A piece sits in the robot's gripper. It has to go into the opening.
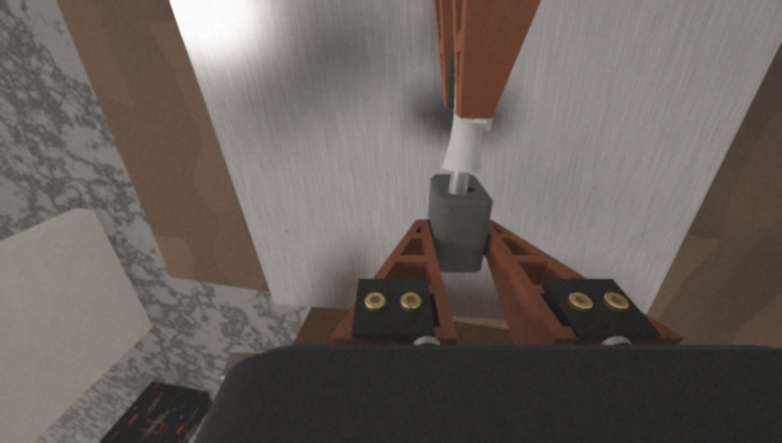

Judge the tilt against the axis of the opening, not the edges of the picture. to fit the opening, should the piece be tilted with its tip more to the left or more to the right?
right
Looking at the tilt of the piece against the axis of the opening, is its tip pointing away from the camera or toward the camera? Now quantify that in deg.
12° toward
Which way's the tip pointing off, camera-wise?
Toward the camera.
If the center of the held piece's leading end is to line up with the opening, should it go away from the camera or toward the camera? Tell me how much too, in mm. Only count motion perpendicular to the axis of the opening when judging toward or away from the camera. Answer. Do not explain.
30.0 mm away
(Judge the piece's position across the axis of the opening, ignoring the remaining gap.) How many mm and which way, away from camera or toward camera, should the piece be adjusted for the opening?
30.0 mm away from the camera.
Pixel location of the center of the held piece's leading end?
[457, 193]
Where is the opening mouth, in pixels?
[468, 189]
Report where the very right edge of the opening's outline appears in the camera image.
[475, 190]
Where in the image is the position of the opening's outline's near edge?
[468, 192]
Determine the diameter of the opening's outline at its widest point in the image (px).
15
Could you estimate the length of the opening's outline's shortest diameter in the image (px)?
5
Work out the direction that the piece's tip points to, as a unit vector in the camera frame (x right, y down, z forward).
[-0.09, 0.95, 0.30]
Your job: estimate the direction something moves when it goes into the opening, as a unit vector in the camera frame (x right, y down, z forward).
[0.00, 0.88, 0.47]
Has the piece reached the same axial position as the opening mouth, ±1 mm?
No
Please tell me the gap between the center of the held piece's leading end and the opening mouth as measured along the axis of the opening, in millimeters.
10.6
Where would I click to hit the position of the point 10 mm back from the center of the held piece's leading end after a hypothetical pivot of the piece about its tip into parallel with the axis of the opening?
[462, 150]
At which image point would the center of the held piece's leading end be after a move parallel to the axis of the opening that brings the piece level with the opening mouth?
[453, 232]
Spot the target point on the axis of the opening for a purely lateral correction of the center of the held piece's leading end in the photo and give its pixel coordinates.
[472, 158]
